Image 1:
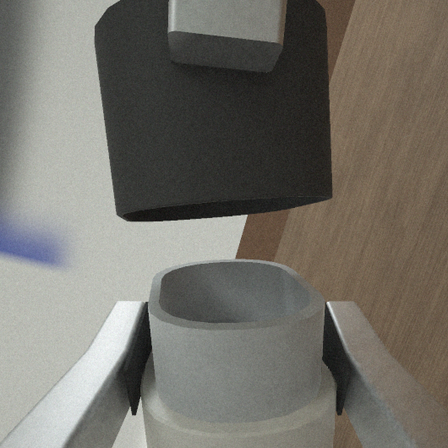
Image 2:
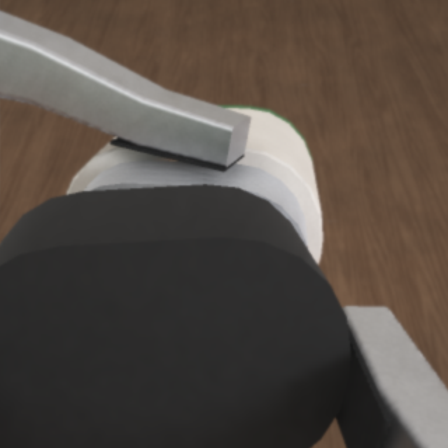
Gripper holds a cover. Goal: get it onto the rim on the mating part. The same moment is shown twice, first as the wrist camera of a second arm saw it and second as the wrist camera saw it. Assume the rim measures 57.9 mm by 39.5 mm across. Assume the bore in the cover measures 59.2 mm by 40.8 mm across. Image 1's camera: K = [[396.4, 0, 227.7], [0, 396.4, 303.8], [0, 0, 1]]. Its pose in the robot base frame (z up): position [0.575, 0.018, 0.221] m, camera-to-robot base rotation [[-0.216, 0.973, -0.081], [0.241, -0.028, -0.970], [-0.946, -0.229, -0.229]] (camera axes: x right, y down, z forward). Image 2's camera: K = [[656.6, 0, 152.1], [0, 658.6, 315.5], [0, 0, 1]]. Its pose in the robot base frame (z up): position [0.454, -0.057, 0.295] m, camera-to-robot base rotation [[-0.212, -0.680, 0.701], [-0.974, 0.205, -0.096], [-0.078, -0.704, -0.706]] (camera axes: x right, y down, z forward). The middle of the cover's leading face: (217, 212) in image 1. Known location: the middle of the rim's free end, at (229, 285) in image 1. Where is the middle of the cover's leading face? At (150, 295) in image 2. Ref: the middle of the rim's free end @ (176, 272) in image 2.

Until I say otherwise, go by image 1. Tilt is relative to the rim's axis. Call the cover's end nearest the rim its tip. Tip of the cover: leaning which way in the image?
Right
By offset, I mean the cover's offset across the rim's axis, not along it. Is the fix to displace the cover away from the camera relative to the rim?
Yes
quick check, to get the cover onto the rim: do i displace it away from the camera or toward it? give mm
away from the camera, 2.8 mm
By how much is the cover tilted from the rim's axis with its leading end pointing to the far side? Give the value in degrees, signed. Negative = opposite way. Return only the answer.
-9.3
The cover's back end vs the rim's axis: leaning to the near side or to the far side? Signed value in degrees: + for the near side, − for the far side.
-9.3
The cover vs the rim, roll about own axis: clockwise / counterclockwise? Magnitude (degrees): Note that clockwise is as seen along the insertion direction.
counterclockwise, 3.2°
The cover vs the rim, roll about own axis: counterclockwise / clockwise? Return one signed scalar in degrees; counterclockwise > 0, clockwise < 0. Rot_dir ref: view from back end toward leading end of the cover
3.2
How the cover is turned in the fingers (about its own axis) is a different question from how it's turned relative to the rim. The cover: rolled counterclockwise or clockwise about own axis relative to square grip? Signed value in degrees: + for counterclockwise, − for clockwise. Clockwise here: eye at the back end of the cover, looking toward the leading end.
4.8
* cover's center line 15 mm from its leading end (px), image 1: (211, 143)
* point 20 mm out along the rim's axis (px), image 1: (227, 203)
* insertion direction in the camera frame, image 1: [0.03, 0.94, 0.33]
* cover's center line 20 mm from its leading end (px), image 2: (149, 342)
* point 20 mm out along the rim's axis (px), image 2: (162, 312)
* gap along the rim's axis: 1.85 cm
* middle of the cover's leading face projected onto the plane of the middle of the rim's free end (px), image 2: (165, 260)
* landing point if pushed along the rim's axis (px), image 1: (220, 288)
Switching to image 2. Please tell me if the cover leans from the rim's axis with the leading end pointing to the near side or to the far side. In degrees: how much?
far side, 4.8°
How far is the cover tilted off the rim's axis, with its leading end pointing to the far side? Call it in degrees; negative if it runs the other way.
4.8
